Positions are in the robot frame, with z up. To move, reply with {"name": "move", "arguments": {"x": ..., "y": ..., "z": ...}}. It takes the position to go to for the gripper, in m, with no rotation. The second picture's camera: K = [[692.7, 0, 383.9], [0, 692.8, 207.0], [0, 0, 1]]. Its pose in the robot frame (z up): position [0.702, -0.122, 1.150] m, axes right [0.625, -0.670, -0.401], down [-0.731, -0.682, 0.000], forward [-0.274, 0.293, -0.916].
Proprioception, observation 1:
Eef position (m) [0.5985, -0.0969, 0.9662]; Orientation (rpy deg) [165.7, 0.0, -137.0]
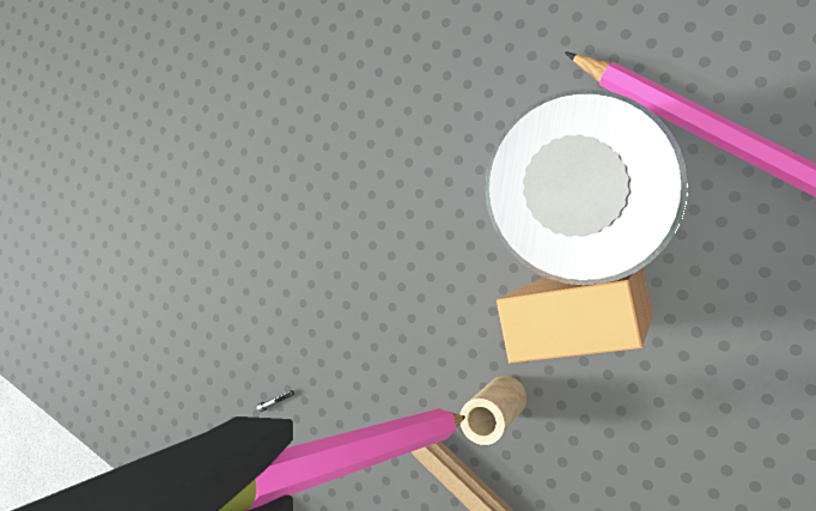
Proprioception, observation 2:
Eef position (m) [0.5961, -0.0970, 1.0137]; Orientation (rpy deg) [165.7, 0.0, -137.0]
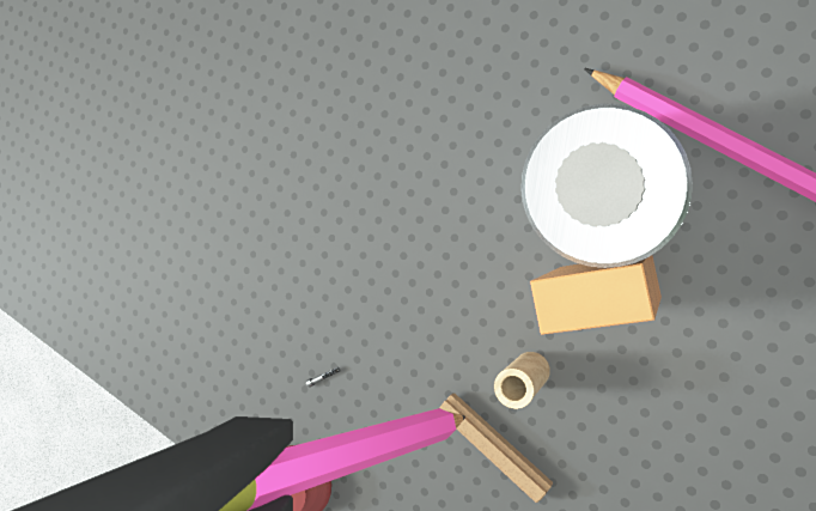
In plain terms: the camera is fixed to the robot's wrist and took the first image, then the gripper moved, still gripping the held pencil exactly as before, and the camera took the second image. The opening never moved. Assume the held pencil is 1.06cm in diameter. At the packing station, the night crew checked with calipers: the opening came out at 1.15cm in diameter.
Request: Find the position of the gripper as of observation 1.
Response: [0.5985, -0.0969, 0.9662]
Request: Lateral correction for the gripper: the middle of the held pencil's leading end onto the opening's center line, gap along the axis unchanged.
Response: {"name": "move", "arguments": {"x": 0.5963, "y": -0.1027, "z": 1.0137}}
